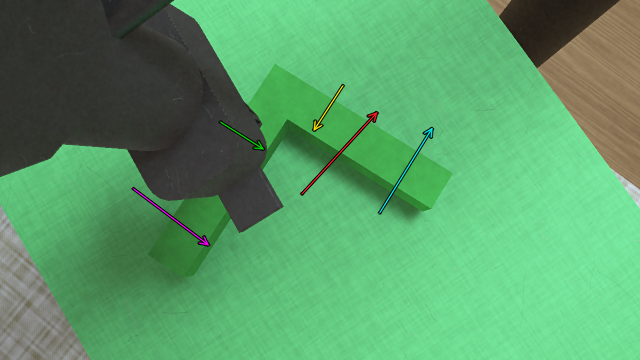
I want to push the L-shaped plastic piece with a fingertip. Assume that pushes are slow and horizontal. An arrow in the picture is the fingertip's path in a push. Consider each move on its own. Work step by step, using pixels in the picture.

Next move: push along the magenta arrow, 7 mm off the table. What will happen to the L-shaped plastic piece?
Center of mass: (290, 162)
Path: (133, 188) to (208, 244)
Looking along the push, its line passes 85 mm right of the center of mass.
Pushing on the right turns it counterclockwise.
Answer: It slides, and turns counterclockwise by about 15° (seen from above).

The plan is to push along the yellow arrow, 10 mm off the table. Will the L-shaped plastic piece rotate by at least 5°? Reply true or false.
Center of mass: (290, 162)
Path: (343, 85) to (314, 129)
Looking along the push, its line passes 1 mm left of the center of mass.
That leaves almost no lever to turn it.
Answer: false

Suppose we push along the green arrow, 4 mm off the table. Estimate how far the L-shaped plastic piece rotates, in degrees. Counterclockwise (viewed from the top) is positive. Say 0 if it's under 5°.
Center of mass: (290, 162)
Path: (220, 122) to (263, 148)
Looking along the push, its line passes 2 mm right of the center of mass.
That leaves almost no lever to turn it.
Answer: 0
